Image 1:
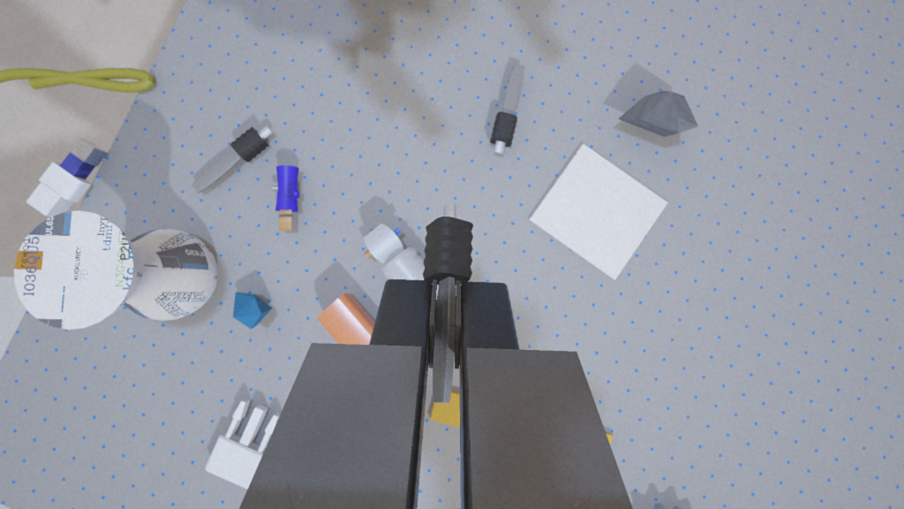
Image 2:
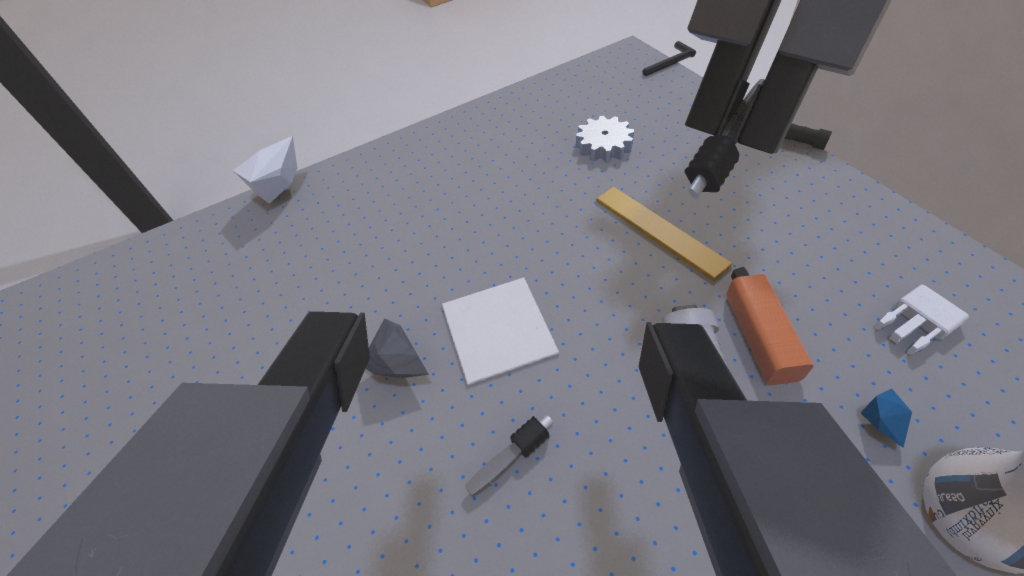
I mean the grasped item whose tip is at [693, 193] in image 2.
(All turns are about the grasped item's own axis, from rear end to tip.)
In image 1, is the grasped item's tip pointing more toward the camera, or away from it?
Away
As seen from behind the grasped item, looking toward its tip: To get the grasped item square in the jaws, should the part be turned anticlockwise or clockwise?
Anticlockwise
